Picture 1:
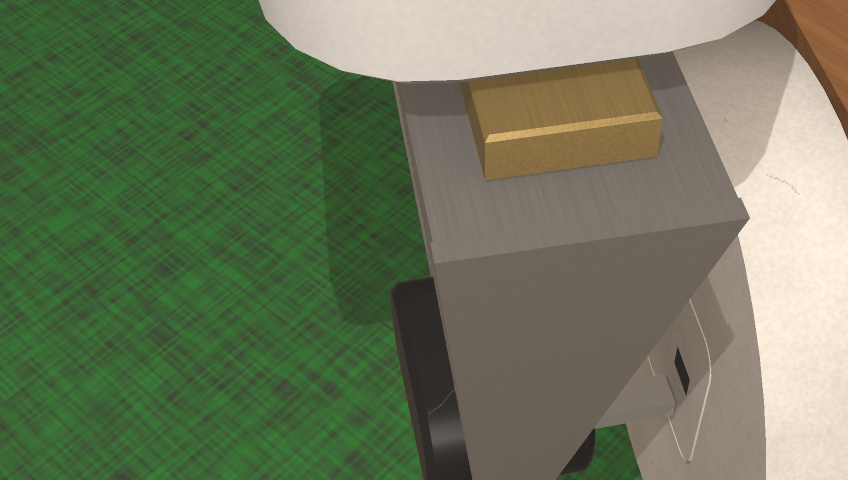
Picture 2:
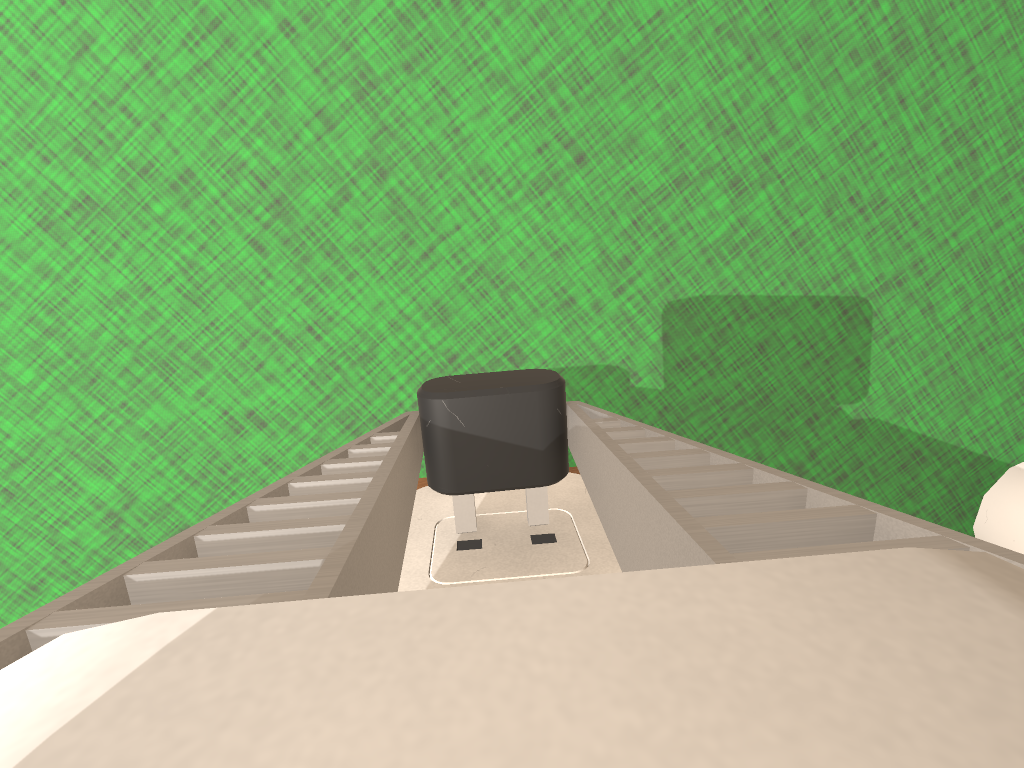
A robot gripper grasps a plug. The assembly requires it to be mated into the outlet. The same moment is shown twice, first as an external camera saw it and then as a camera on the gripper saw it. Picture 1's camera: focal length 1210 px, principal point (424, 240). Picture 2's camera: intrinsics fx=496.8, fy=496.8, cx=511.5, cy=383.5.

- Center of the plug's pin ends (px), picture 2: (502, 526)
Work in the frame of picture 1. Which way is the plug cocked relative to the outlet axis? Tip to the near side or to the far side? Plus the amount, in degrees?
Far side, 1 degree
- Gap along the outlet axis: 1.8 mm
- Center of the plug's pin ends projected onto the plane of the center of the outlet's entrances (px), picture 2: (502, 531)
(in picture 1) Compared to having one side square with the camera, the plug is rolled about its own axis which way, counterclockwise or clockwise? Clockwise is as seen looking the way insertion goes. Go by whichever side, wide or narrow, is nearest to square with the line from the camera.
Counterclockwise
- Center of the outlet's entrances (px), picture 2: (506, 541)
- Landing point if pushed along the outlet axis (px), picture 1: (662, 344)
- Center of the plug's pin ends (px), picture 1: (653, 345)
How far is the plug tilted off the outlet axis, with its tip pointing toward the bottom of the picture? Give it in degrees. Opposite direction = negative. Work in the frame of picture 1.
-1
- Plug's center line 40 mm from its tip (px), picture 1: (442, 381)
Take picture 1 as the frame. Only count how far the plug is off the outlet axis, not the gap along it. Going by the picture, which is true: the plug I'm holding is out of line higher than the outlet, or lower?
lower
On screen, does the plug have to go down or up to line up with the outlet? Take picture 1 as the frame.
Up
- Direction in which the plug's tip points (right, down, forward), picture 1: [0.98, -0.16, 0.09]
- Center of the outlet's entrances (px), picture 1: (664, 322)
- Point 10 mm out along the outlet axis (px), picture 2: (505, 511)
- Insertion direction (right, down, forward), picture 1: [0.99, -0.14, 0.07]
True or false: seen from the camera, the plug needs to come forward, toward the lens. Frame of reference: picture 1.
True
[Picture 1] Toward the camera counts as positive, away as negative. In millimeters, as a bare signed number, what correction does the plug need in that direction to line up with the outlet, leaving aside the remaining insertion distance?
4.3
